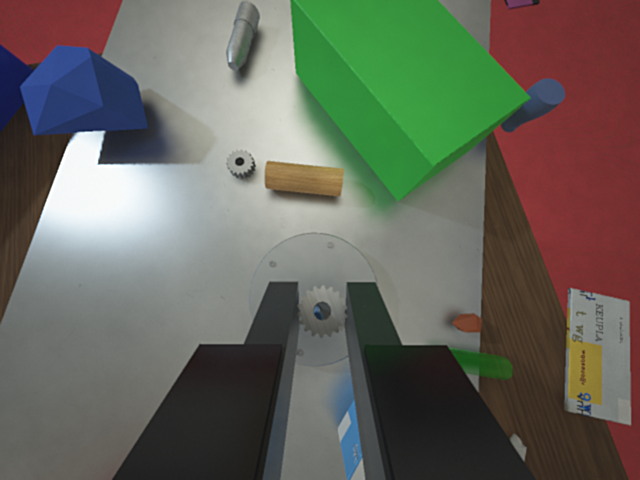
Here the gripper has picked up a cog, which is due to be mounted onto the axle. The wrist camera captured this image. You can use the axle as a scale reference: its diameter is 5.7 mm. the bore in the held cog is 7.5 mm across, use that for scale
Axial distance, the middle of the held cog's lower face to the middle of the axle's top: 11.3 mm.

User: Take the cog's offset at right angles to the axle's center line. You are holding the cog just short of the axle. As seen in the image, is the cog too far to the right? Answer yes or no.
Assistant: Yes
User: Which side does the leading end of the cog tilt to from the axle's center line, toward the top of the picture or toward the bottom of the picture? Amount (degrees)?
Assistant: 6.9° down
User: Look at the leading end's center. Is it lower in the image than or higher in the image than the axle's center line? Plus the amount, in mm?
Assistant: 3.9 mm higher
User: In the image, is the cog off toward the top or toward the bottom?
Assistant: Top
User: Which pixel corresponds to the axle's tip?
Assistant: (316, 317)
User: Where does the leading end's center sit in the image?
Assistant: (322, 311)
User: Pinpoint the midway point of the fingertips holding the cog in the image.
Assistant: (322, 303)
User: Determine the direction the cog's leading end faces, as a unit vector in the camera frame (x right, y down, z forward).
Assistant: [0.02, 0.30, 0.95]
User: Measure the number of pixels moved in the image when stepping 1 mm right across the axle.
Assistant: 2.0
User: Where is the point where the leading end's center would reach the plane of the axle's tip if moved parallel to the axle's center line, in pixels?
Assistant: (321, 309)
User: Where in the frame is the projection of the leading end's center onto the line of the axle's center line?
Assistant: (317, 320)
